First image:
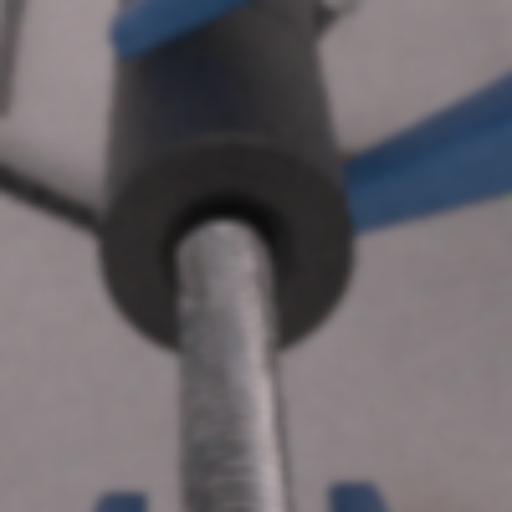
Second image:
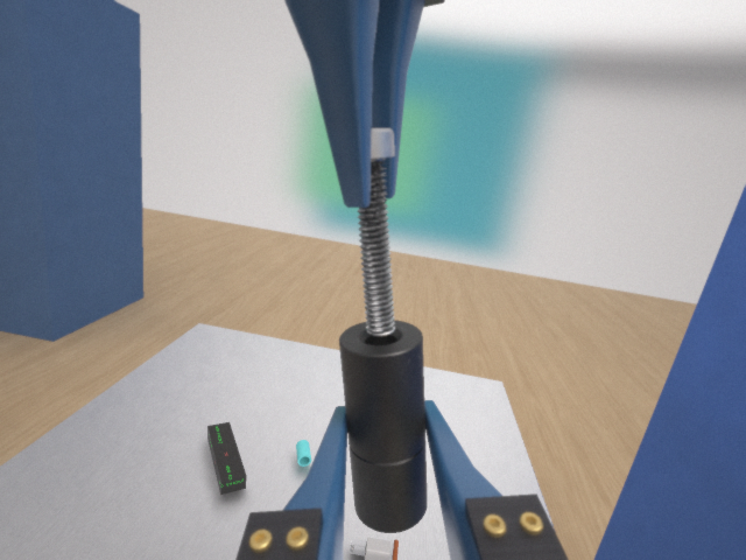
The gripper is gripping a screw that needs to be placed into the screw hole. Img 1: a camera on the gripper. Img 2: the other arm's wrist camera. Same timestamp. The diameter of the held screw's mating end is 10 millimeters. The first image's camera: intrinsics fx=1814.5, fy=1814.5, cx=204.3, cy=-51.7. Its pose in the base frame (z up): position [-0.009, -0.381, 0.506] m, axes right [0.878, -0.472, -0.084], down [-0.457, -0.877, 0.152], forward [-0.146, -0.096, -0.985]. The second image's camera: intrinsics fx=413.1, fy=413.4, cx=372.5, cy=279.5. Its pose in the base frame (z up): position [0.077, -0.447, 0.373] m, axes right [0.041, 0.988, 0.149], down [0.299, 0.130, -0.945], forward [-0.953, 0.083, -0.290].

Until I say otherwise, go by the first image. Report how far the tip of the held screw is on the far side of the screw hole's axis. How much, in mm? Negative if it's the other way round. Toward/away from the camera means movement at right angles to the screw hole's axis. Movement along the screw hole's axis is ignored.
0.1

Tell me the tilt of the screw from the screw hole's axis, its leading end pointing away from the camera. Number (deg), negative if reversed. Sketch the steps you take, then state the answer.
If it were straight, the screw would be seen about 29° from end-on
It's seen about 30° from end-on
Its rear end leans 30 - 29 = 1° farther from the camera, so its leading end points closer to the camera
Answer: -1

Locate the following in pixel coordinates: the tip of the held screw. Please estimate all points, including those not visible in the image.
[223, 261]

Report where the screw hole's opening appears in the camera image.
[227, 253]

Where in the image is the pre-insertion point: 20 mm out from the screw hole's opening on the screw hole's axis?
[233, 352]

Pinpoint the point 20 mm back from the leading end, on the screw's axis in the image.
[228, 363]

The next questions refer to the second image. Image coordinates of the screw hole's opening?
[380, 335]

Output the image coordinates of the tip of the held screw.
[380, 330]

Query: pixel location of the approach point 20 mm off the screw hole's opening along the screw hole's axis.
[377, 279]

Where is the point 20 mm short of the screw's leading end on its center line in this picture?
[377, 274]

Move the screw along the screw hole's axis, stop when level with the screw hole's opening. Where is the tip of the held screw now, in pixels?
[381, 334]

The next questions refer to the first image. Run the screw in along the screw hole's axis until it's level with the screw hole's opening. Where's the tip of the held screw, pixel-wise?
[222, 254]
